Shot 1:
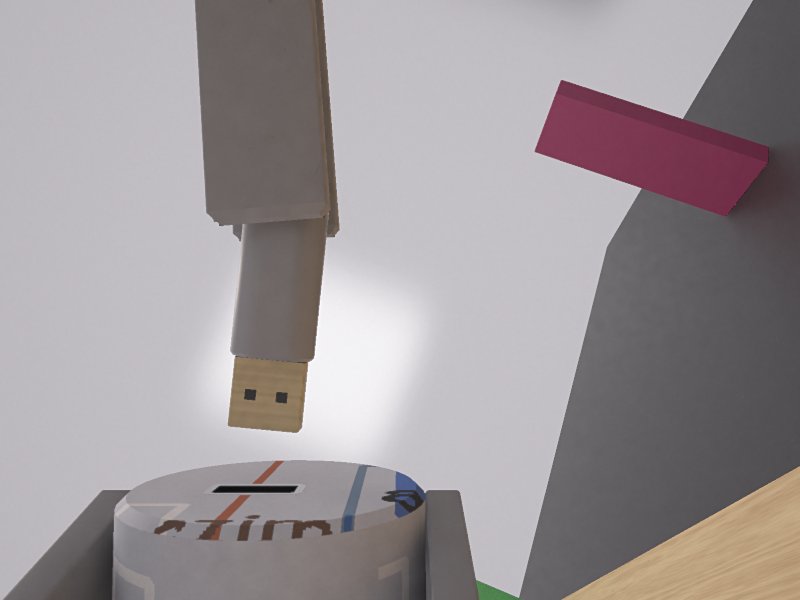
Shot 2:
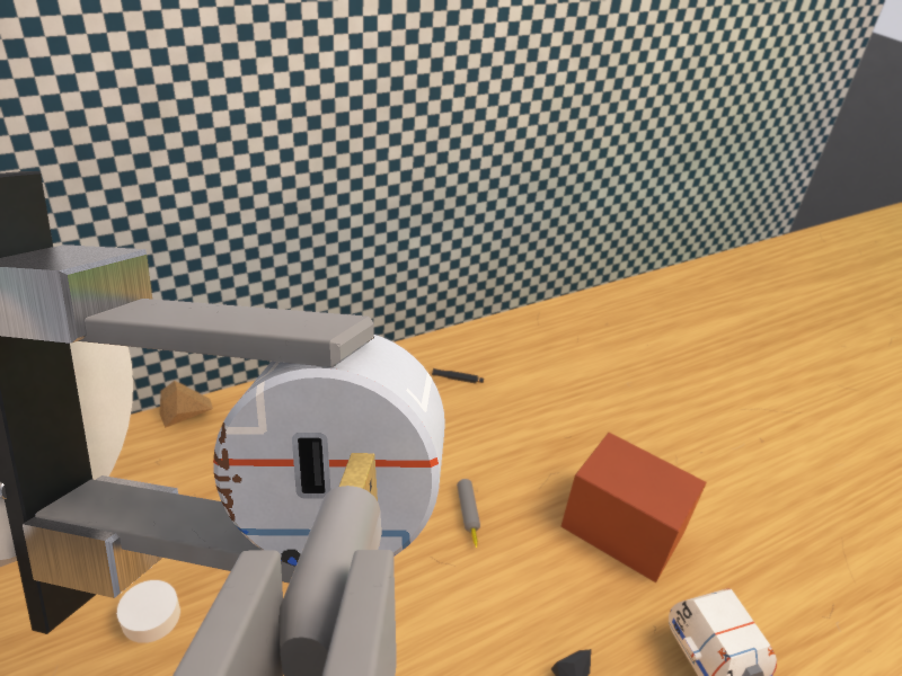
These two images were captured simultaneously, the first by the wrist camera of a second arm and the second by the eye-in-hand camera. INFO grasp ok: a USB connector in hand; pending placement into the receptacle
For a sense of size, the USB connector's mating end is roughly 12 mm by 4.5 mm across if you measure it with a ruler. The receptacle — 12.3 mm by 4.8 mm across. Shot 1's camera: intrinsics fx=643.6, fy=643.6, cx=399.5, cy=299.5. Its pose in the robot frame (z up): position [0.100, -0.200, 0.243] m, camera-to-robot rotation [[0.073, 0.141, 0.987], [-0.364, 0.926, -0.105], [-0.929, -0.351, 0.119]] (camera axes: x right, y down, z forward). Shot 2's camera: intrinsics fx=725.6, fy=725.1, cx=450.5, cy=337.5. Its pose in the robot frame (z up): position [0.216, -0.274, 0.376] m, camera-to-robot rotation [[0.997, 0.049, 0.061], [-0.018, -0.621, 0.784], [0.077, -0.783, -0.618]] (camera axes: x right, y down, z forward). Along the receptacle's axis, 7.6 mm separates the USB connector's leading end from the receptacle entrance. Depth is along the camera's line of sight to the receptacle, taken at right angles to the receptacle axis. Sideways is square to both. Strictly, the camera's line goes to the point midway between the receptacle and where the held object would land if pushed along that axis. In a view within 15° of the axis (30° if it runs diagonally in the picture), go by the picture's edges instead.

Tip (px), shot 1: x=265, y=427
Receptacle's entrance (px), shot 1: x=255, y=489
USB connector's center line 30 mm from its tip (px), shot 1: x=282, y=253
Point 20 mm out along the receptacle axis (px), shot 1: x=257, y=356
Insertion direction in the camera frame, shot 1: [0.00, 1.00, -0.06]
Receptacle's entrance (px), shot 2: x=311, y=465
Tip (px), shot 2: x=364, y=479
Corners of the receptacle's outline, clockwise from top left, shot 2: x=297, y=437, x=321, y=437, x=325, y=493, x=301, y=493
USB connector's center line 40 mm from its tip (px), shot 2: x=312, y=642
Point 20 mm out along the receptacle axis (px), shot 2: x=286, y=519
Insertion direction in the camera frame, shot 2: [0.03, -0.29, 0.96]
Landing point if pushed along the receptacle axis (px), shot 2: x=370, y=461
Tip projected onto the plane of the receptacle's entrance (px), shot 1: x=264, y=473

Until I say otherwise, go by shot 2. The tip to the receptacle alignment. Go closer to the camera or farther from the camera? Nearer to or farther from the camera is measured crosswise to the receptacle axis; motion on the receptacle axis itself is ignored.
Farther

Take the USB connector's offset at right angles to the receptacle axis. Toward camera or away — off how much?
5.5 mm toward the camera.

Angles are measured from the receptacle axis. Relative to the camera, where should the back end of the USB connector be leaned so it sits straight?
Toward the camera

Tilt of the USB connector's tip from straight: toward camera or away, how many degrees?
Toward, 6°

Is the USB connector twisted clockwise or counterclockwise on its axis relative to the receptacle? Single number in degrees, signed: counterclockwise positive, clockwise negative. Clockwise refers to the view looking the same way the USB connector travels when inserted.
0

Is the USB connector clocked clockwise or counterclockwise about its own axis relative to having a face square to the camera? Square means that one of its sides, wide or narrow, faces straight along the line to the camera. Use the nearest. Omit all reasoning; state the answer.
Counterclockwise

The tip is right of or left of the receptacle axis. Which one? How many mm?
Right, 10.6 mm

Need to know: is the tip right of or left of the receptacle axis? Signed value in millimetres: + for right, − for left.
10.6

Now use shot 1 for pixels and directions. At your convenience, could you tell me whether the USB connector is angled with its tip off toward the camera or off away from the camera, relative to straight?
Away

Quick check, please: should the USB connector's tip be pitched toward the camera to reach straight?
Yes
